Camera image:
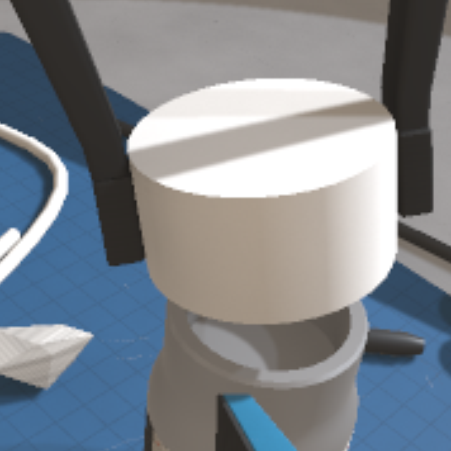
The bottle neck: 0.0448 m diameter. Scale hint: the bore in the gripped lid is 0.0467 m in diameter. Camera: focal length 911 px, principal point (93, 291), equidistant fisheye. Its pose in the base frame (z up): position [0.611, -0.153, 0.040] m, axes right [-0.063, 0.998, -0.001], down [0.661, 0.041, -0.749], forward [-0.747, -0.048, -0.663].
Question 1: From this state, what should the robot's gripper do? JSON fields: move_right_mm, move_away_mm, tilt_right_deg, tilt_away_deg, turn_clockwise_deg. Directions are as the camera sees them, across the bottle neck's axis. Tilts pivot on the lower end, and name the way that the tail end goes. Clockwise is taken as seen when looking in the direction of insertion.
{"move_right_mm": 1.7, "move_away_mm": 1.4, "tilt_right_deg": 11, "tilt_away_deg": -4, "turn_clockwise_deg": 0}
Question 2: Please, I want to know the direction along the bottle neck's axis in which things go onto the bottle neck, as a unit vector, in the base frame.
[0.00, 0.00, -1.00]
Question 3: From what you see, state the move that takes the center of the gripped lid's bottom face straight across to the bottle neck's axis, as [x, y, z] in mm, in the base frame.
[-1.0, 1.9, 0.0]
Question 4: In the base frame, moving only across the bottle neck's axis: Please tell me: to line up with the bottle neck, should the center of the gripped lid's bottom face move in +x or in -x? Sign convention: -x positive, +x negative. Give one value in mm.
1.0
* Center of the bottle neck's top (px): (268, 309)
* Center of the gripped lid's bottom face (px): (270, 248)
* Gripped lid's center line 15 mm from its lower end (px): (265, 184)
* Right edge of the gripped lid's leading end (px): (395, 248)
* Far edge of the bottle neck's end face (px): (278, 249)
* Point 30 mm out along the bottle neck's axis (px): (287, 197)
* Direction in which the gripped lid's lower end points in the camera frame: [0.17, 0.81, 0.56]
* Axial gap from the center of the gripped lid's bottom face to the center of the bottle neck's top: 17.9 mm
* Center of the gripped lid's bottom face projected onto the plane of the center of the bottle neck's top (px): (260, 312)
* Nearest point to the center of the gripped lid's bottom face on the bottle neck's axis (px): (279, 245)
